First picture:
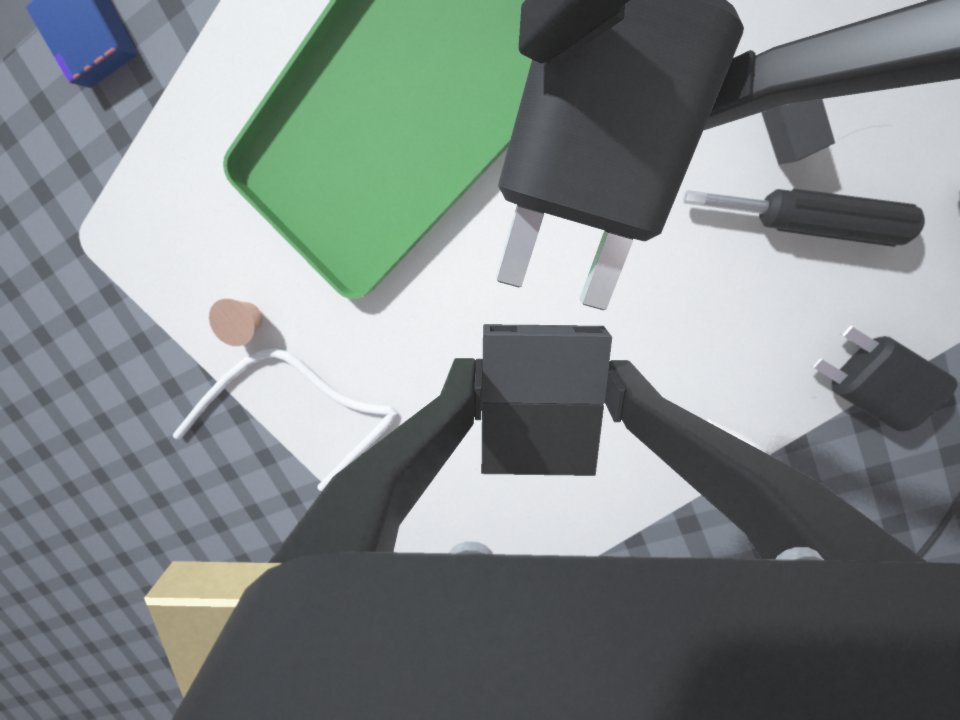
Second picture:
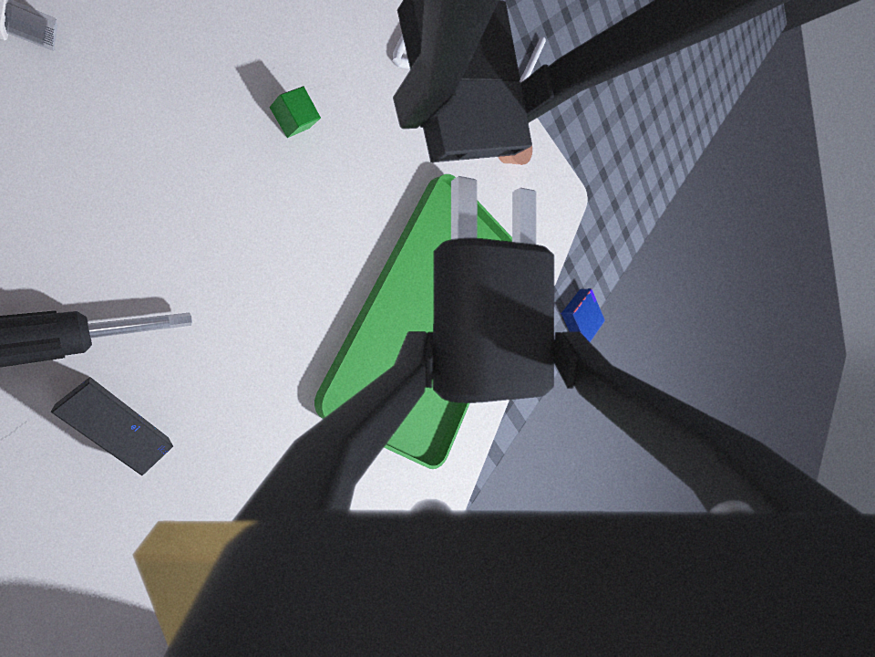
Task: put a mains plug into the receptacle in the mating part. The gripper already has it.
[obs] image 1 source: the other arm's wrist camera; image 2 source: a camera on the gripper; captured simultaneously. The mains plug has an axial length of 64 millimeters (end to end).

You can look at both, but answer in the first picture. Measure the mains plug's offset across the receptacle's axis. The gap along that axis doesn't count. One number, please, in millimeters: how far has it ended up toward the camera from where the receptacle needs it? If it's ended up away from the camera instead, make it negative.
+3.0 mm
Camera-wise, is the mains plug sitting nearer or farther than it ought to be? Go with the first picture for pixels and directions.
nearer
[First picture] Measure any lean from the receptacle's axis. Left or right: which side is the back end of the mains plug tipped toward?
Right
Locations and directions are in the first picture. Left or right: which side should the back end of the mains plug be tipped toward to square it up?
Left
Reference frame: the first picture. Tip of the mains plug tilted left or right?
Left
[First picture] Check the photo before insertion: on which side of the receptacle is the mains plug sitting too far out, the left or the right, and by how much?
The right, 0.6 mm
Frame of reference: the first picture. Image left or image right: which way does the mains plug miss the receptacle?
Image right
